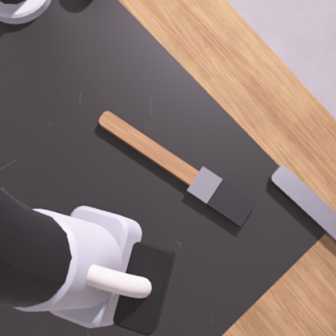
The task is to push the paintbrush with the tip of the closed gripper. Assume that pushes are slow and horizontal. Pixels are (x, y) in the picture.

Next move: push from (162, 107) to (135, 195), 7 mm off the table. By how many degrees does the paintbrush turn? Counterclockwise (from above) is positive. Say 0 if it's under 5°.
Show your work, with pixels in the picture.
In the picture, it goes mostly down.
The center of mass is at (184, 172).
The push's line passes left of the center of mass.
Pushing down, left of the center of mass, turns it counterclockwise.
Answer: 41
